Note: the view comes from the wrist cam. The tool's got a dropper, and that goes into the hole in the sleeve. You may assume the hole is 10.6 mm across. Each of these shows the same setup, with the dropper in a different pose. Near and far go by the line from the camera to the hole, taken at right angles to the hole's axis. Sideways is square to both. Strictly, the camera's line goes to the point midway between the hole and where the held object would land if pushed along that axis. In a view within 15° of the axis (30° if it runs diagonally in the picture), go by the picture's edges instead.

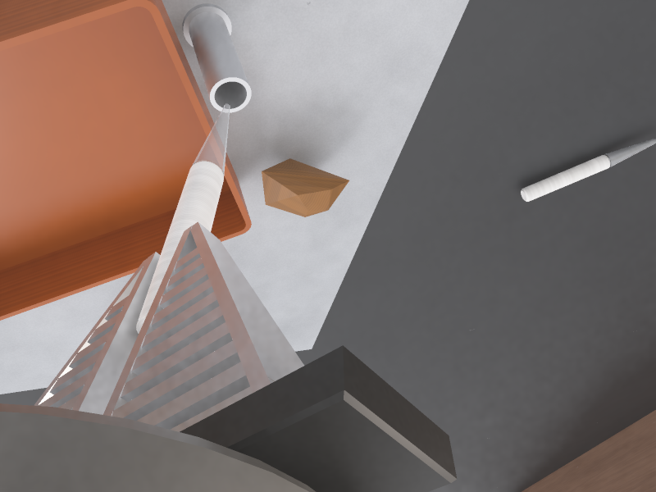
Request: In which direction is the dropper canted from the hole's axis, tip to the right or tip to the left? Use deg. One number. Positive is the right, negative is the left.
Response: 15

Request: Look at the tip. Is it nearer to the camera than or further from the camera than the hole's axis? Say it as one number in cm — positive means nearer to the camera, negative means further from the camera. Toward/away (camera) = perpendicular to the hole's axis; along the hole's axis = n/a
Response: 0.35

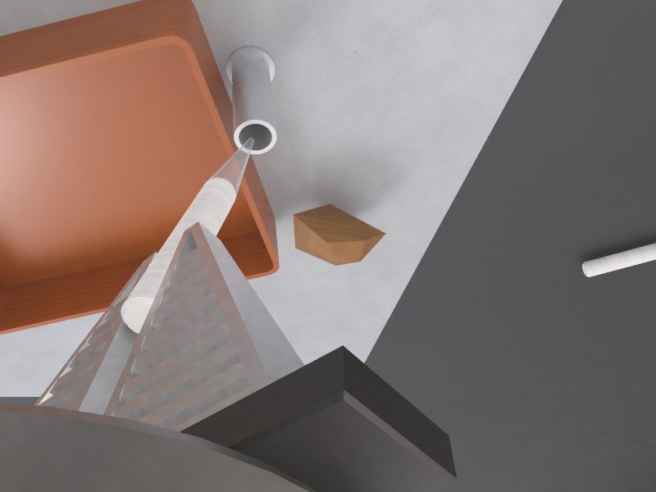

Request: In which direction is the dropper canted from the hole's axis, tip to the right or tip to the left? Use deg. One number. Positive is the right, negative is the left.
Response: 13

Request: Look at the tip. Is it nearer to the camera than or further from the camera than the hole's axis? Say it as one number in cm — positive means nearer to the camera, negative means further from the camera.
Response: -0.06

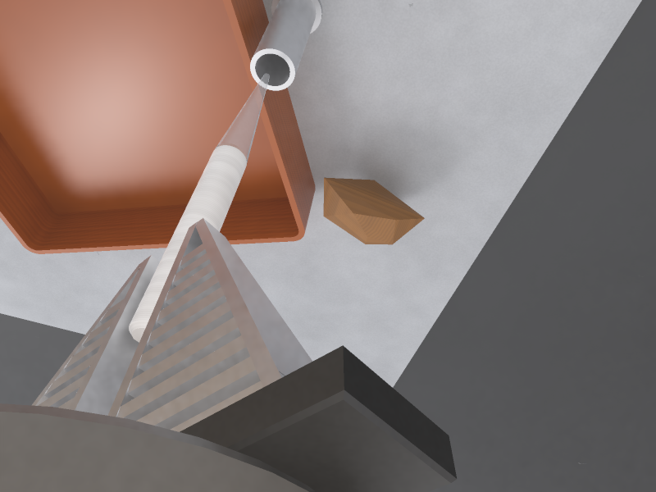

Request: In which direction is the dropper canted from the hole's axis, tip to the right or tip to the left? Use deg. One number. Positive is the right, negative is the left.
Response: 1

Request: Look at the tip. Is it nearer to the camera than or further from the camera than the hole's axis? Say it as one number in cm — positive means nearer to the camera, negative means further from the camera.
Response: -0.11

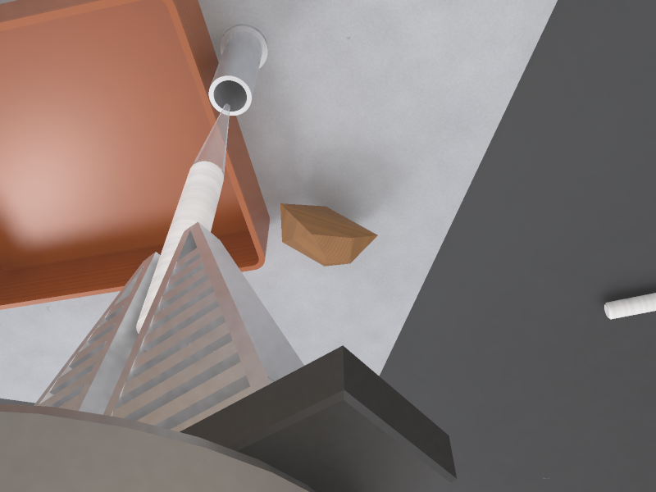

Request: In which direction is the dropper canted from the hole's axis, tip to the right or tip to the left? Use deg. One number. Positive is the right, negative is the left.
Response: 0

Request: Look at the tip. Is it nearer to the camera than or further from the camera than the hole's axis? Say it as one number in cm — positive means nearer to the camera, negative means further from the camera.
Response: 0.00

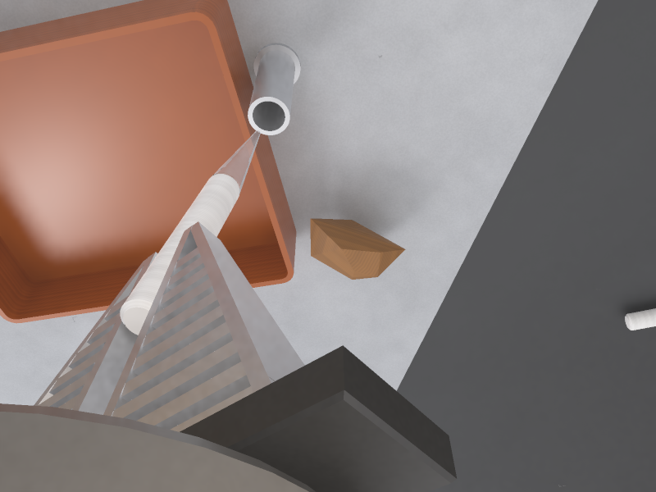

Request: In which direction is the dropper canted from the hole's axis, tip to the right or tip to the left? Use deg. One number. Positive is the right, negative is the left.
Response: 8

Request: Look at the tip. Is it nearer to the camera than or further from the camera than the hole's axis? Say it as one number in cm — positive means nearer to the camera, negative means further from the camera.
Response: -0.29

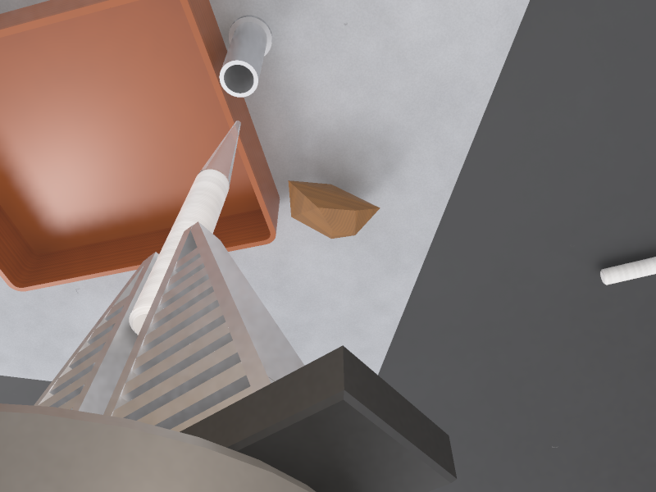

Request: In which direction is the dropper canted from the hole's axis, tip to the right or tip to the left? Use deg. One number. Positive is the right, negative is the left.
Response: 4

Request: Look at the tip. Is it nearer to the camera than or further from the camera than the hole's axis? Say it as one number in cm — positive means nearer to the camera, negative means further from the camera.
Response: -0.06

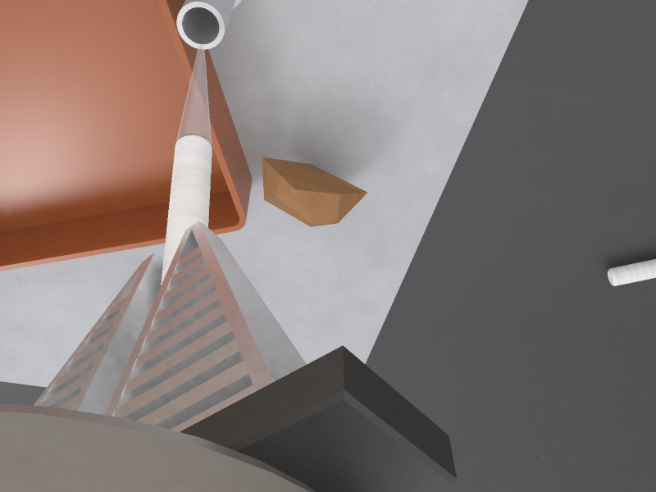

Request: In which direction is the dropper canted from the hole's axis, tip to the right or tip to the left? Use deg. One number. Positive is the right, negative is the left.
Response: -10

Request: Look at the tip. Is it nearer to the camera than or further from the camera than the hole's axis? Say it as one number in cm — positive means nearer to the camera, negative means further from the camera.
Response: -0.35

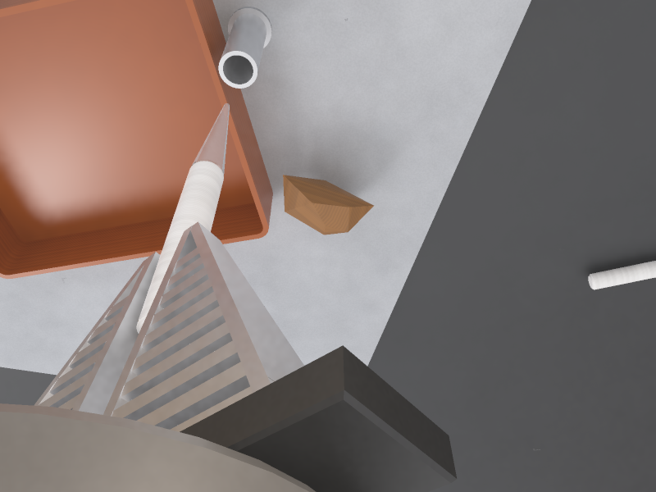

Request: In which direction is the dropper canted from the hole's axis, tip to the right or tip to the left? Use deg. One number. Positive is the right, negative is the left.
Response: 0

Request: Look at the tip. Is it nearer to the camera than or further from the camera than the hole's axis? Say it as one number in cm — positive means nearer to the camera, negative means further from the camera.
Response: 0.08
